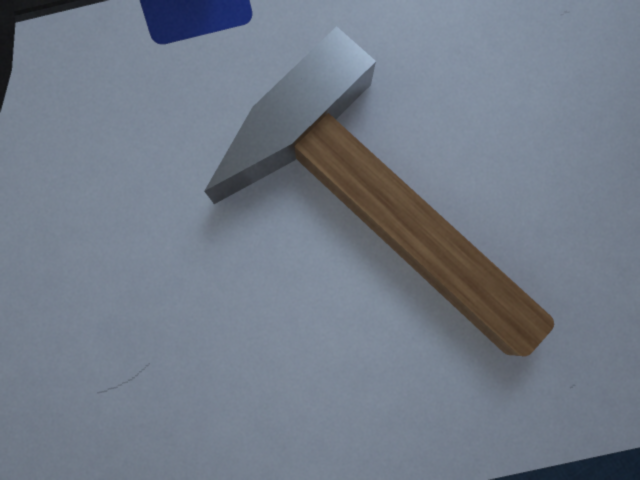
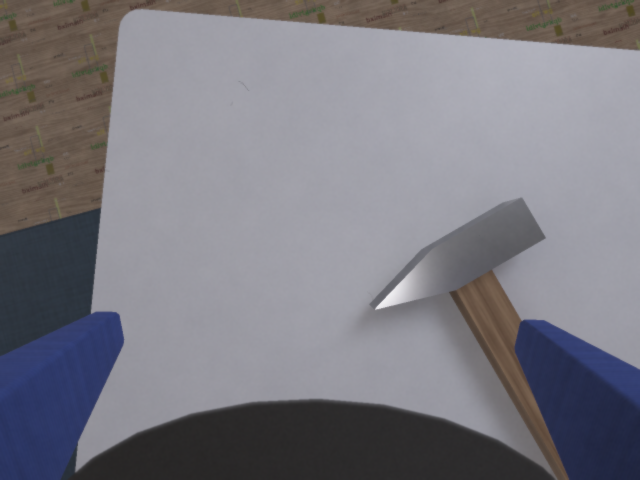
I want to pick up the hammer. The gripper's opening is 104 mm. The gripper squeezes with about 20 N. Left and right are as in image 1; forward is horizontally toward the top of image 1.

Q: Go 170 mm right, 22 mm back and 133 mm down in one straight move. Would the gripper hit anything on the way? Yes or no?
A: No
